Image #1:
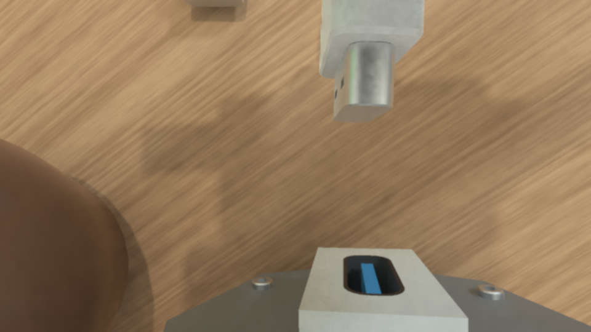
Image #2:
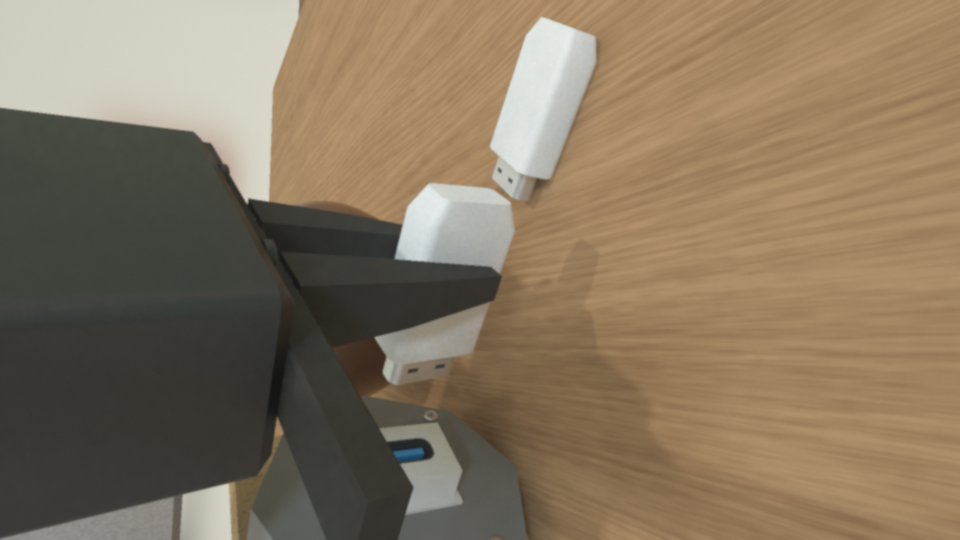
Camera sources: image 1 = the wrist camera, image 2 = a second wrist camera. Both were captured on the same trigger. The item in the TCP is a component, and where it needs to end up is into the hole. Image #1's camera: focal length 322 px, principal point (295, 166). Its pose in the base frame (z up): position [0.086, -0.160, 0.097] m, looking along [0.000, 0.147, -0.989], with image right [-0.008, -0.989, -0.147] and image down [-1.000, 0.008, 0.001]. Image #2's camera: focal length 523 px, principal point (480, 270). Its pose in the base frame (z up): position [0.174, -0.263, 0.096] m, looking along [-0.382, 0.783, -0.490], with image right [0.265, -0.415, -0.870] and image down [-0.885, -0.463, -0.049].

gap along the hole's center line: 25.8 mm
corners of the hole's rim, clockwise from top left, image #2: (363, 445), (425, 438), (434, 457), (370, 466)
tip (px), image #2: (416, 372)
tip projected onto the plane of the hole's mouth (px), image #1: (361, 272)
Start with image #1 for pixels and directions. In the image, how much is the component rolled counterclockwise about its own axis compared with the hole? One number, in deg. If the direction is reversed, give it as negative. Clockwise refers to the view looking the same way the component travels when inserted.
+8.5
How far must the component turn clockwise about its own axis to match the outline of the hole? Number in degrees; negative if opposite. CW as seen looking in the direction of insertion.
+8.5
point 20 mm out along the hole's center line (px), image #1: (367, 150)
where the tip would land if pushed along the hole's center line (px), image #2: (396, 448)
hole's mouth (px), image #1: (369, 271)
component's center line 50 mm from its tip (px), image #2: (470, 194)
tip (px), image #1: (359, 115)
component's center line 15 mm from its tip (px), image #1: (362, 24)
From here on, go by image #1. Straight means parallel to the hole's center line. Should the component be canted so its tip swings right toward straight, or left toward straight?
Right
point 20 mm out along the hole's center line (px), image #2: (415, 393)
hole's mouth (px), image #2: (399, 451)
